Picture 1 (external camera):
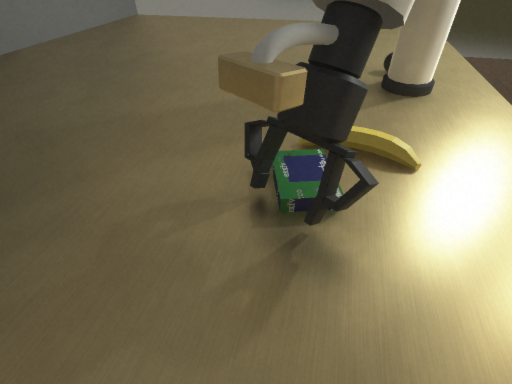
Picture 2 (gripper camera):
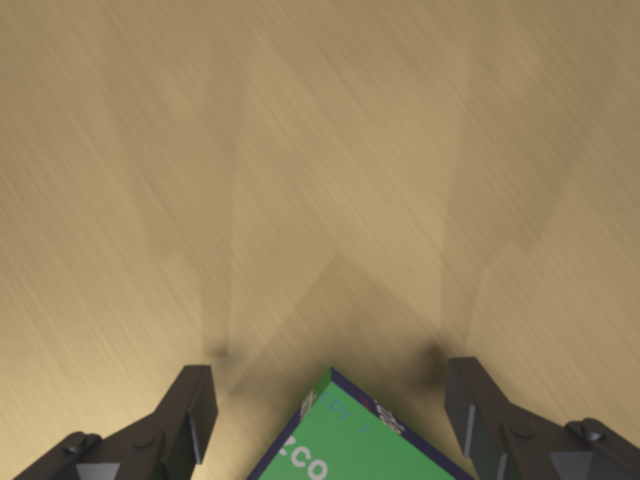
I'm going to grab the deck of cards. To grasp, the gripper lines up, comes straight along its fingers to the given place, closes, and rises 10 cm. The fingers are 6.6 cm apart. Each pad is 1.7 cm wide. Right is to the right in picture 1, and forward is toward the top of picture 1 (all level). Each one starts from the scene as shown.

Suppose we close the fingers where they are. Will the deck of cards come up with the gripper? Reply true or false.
false

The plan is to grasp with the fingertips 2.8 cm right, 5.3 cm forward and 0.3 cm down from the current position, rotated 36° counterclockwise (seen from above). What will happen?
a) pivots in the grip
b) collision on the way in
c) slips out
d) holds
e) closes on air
b

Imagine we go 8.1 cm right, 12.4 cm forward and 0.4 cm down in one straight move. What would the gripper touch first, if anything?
The deck of cards

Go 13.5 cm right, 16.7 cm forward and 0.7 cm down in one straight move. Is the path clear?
No.
